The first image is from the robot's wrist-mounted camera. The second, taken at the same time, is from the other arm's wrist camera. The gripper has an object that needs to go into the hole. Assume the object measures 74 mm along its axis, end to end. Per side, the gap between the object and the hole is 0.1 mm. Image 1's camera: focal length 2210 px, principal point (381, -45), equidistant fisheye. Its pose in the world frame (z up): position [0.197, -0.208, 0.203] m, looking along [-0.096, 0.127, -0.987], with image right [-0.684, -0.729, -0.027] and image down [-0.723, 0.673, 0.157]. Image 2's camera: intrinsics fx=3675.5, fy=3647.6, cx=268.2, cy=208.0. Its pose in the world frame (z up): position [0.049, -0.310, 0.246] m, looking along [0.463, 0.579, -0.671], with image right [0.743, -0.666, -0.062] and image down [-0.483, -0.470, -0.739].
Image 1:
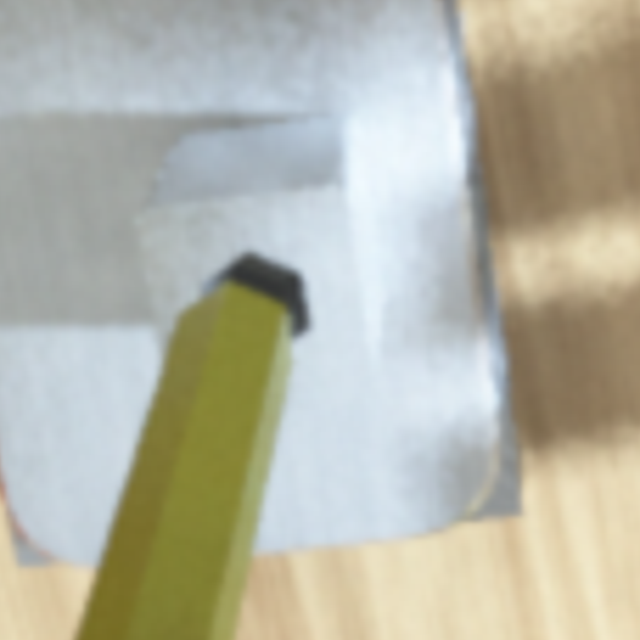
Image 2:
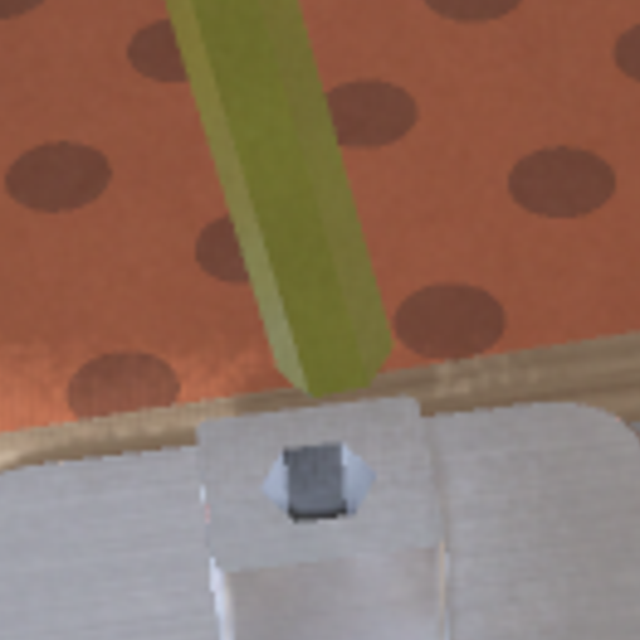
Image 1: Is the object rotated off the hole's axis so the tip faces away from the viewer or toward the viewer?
toward
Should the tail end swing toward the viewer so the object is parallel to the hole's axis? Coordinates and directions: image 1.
yes
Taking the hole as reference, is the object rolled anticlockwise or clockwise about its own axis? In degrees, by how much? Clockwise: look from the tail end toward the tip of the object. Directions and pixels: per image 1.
3° clockwise
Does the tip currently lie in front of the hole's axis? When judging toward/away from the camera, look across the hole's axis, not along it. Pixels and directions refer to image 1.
yes
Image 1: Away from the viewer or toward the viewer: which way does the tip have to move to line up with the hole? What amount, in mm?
1.8 mm away
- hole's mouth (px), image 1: (256, 306)
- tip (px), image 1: (236, 337)
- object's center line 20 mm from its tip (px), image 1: (195, 491)
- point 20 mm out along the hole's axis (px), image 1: (231, 401)
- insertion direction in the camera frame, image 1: [0.03, -0.16, 0.99]
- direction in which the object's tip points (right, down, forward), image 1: [0.07, -0.31, 0.95]
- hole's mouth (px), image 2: (318, 481)
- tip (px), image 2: (336, 358)
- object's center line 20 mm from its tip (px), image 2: (275, 149)
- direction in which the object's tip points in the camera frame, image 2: [0.22, 0.75, 0.62]
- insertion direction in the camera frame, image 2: [0.06, 0.74, 0.67]
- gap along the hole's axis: 12.6 mm
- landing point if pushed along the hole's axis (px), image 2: (344, 478)
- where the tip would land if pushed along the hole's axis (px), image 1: (251, 281)
